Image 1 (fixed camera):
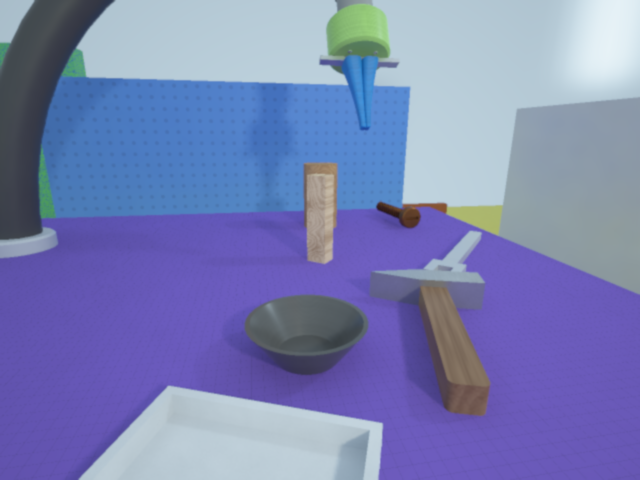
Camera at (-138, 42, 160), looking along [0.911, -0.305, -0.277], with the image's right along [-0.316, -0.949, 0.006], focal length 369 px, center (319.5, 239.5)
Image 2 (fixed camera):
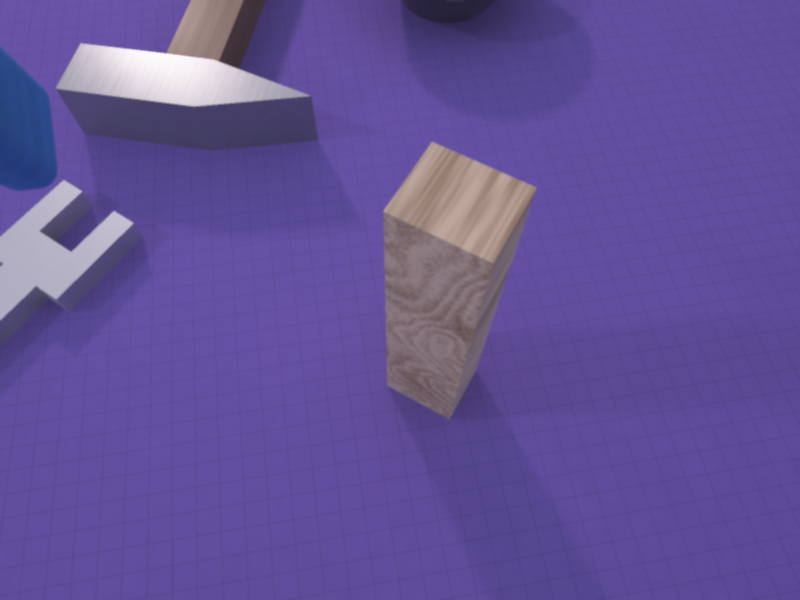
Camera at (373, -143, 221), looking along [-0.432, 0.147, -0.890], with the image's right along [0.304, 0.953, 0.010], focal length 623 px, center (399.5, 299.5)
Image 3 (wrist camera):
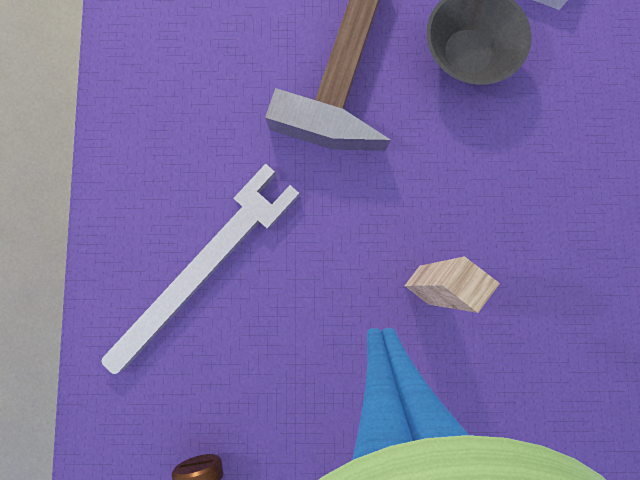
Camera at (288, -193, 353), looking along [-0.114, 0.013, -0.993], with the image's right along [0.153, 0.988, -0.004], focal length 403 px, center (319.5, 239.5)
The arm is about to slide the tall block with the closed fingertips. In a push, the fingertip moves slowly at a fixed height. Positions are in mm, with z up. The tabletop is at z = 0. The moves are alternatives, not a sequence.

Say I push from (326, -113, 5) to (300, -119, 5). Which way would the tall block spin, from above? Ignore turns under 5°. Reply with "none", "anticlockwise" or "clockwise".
clockwise

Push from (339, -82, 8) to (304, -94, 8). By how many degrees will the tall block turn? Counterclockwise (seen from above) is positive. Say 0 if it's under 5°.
18
